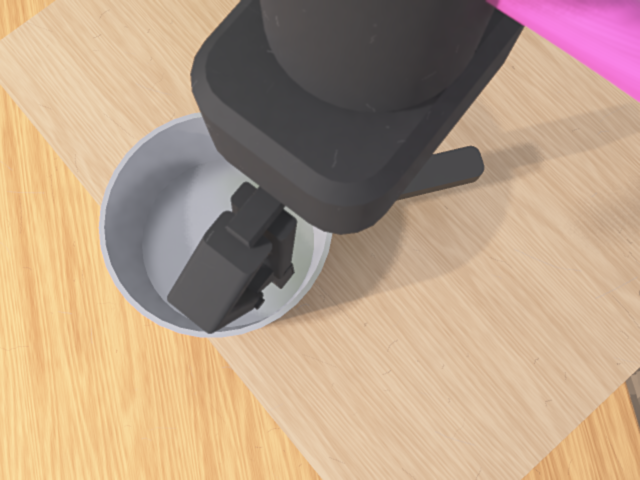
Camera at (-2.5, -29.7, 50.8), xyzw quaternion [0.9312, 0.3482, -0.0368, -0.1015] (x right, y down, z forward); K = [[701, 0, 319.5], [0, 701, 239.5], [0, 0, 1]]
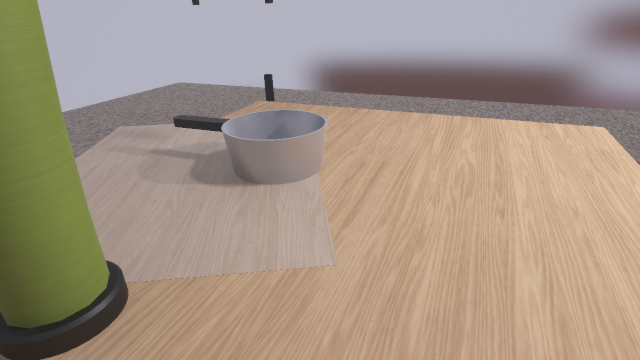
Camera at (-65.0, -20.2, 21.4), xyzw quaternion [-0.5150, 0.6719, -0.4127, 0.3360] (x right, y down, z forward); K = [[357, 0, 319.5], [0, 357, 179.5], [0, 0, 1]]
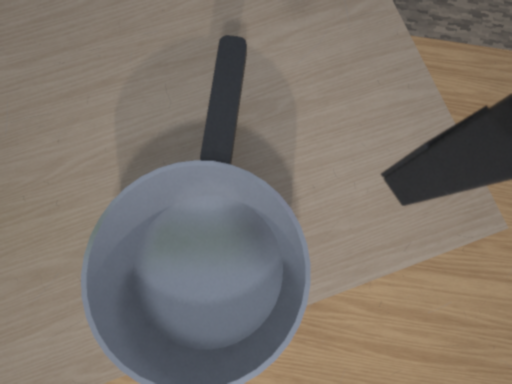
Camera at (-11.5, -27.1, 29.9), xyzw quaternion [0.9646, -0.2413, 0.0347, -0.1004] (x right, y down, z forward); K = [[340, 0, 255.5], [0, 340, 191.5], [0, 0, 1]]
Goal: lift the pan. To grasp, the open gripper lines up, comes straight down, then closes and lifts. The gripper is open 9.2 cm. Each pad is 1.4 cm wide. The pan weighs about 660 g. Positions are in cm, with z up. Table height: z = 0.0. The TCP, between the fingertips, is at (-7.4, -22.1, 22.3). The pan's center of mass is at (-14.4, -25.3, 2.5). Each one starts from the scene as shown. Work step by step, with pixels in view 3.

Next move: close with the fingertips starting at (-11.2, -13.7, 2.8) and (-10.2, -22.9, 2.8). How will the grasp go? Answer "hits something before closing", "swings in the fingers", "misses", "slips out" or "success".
Open fingertips: (179, 121) and (239, 209)
Their height above the table: 2.8 cm
Way in: clear.
The fingers overlap it by 3.8 cm from their tips.
Width at the pads: 3.9 cm
Once gripped, the pads press on it about 30° from head-on.
Weight: about 660 g
Center of mass: (206, 261), 7.0 cm horizontally from the middle of where it's gripped
That's more twist than the pads can resist.
Answer: swings in the fingers

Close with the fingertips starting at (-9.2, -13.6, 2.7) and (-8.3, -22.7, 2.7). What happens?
Open fingertips: (199, 110) and (259, 197)
Their height above the table: 2.7 cm
Way in: a finger hits the pan at (261, 186).
Answer: A finger hits the pan on the way in.
